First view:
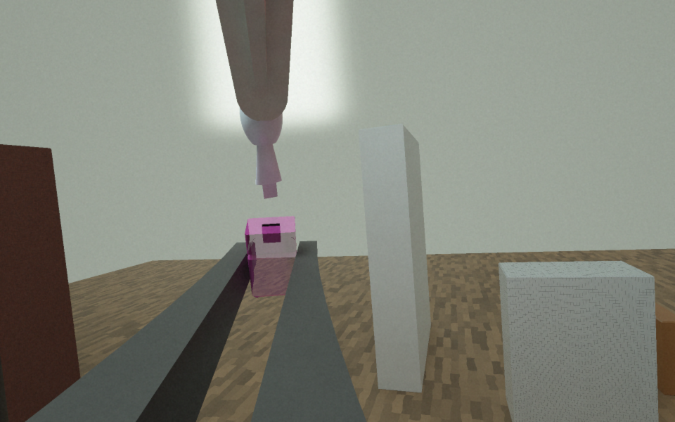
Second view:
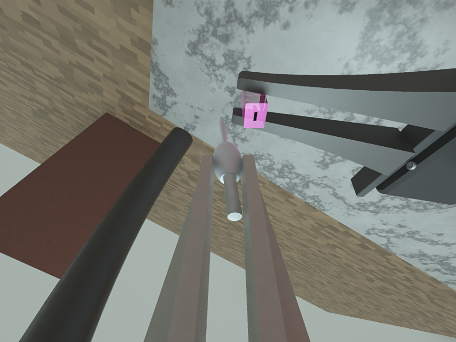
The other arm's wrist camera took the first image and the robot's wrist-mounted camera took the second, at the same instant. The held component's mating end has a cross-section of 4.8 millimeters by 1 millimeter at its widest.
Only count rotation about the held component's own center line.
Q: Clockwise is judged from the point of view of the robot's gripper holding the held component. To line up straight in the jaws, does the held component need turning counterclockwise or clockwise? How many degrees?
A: 14° clockwise
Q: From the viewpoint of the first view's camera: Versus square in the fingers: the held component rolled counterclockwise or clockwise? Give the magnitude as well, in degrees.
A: 14° counterclockwise
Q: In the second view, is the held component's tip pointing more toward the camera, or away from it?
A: Away
